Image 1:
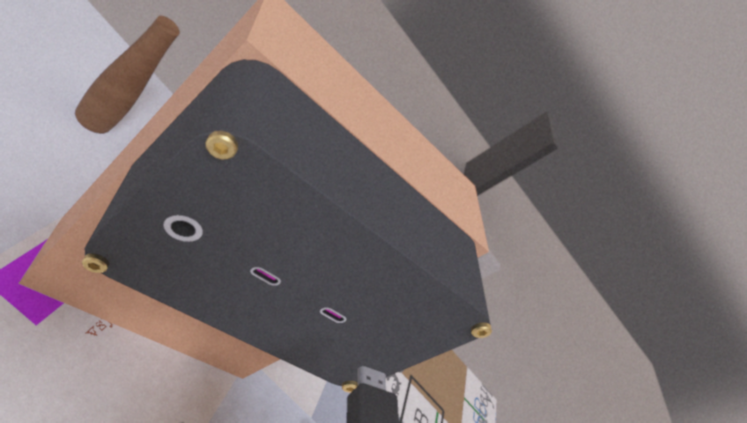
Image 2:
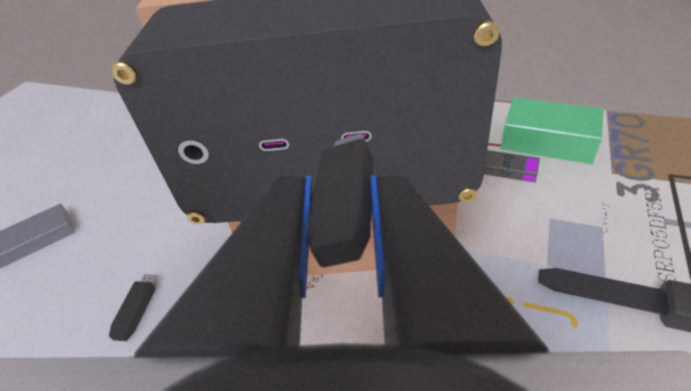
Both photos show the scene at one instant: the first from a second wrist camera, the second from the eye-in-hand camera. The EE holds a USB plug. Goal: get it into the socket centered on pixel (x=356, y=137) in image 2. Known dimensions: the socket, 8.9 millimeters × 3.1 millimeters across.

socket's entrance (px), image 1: [333, 315]
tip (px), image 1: [371, 371]
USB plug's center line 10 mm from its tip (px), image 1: [372, 405]
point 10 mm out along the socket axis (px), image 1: [331, 342]
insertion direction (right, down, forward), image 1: [0.01, -0.70, 0.71]
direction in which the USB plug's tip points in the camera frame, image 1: [-0.02, -0.61, 0.79]
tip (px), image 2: [349, 140]
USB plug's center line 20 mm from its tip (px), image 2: [344, 187]
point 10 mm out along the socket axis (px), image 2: [357, 155]
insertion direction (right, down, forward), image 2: [-0.01, -0.69, 0.72]
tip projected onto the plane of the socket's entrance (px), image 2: [347, 88]
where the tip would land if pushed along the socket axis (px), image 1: [372, 291]
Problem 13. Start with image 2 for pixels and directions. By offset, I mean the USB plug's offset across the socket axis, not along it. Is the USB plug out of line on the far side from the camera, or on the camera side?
On the camera side, 18 mm.
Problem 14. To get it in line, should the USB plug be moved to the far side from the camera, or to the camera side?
To the far side from the camera, 18 mm.
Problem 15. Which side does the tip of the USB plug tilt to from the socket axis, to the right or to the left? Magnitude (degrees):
5 degrees right
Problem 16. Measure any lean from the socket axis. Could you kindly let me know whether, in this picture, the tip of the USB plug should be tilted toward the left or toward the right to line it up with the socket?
The tip should be tilted toward the left.
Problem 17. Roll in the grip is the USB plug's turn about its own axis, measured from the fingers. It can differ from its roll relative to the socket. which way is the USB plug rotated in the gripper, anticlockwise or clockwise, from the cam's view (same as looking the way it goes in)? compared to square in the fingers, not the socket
anticlockwise
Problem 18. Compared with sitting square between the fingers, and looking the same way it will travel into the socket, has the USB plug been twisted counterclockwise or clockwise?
counterclockwise
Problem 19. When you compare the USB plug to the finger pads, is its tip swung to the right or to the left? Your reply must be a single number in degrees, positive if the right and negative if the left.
5
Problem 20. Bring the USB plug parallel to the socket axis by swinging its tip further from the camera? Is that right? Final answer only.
no
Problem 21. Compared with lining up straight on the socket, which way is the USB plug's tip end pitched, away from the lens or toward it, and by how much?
Away from the lens, 5°
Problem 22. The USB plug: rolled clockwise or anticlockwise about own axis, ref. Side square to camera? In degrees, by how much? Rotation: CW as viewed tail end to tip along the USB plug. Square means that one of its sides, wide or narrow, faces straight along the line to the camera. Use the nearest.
27 degrees anticlockwise
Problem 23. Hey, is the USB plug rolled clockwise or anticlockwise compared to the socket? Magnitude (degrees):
15 degrees anticlockwise
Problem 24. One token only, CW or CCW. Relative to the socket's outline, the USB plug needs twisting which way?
CW
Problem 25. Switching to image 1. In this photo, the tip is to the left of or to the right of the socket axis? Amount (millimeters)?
12 mm right
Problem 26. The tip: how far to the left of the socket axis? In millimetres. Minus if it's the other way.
-12
